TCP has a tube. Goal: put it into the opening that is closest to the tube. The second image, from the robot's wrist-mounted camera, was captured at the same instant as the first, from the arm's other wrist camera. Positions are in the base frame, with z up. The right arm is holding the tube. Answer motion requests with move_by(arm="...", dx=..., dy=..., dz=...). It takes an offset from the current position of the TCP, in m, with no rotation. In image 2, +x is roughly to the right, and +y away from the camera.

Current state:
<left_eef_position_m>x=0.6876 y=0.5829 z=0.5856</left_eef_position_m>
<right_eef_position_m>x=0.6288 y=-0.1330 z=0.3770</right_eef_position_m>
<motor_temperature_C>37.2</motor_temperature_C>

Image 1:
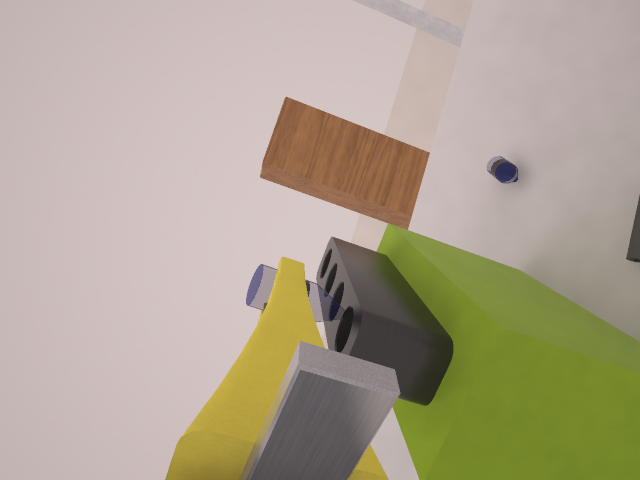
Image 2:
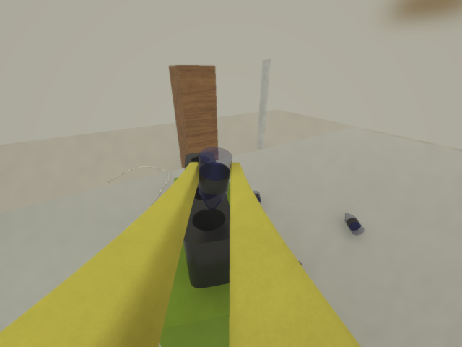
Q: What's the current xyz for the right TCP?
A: x=0.6288 y=-0.1330 z=0.3770
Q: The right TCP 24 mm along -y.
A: move_by(arm="right", dx=0.0000, dy=-0.0240, dz=0.0000)
